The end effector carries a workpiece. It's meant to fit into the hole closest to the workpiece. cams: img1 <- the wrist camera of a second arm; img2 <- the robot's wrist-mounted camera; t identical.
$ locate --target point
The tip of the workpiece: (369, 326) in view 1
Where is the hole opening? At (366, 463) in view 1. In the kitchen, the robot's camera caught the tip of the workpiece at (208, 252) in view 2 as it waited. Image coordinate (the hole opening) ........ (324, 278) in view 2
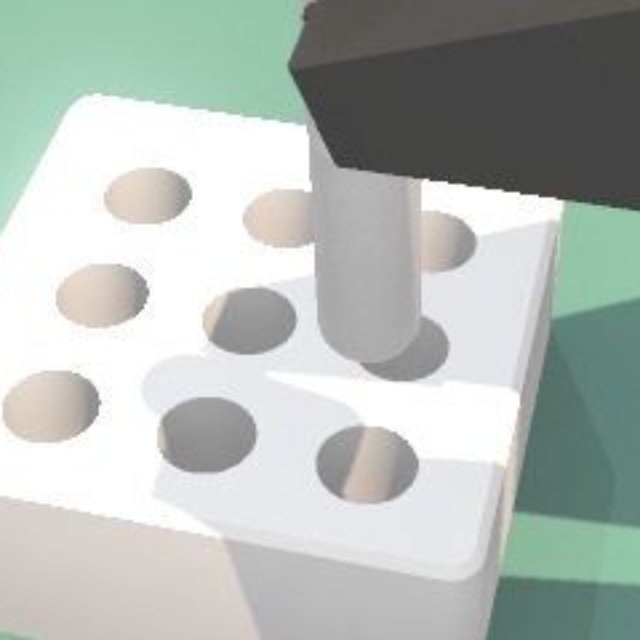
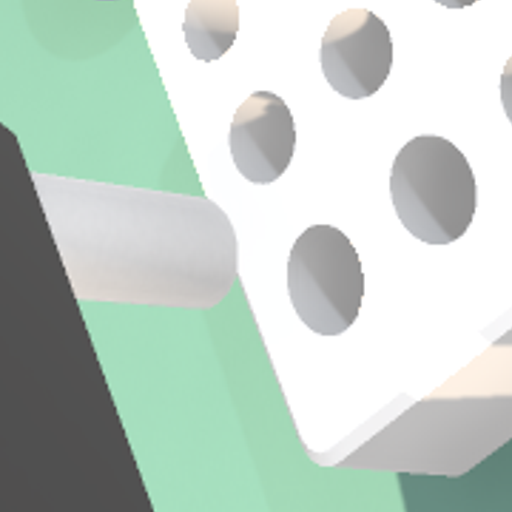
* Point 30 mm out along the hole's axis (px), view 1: (370, 248)
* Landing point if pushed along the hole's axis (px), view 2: (324, 278)

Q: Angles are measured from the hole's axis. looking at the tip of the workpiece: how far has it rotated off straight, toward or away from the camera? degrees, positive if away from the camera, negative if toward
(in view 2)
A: -5°

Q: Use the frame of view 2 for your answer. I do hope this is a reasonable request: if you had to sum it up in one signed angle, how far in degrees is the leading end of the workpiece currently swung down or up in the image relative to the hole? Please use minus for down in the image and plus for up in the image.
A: +4°
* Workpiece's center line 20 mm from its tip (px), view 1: (365, 182)
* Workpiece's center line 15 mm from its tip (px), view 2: (95, 239)
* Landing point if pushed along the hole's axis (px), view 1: (366, 463)

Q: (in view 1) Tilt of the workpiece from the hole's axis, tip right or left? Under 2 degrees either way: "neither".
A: neither

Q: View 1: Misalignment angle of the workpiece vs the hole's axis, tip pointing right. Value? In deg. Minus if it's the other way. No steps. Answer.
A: +1

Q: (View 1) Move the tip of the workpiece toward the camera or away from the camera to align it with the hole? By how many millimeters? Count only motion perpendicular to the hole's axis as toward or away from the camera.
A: 0 mm
